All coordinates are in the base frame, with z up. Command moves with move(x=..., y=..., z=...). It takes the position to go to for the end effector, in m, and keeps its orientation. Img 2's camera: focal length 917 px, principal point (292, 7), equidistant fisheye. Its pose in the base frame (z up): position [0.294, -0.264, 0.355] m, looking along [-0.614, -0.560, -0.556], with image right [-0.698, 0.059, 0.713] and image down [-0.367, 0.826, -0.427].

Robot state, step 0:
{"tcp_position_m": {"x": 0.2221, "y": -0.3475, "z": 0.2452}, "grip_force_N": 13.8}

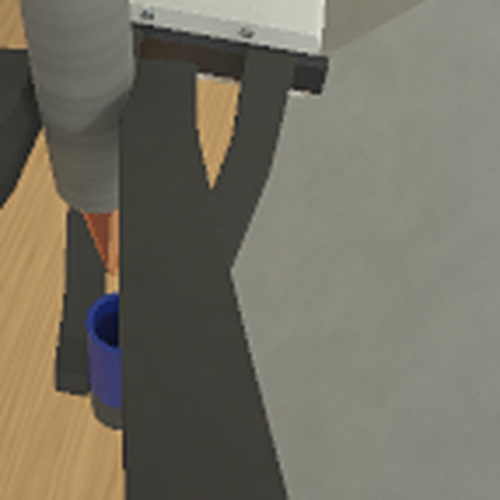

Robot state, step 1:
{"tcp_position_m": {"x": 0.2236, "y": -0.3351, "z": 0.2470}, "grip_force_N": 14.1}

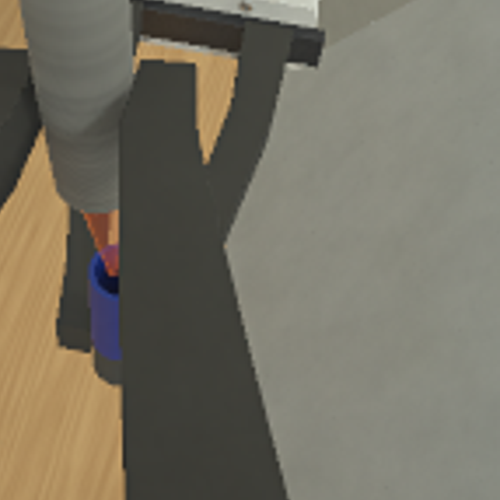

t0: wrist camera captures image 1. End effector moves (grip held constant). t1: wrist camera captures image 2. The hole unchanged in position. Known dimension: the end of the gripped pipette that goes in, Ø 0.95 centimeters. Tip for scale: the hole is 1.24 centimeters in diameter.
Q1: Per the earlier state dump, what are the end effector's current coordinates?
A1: {"x": 0.2236, "y": -0.3351, "z": 0.2470}
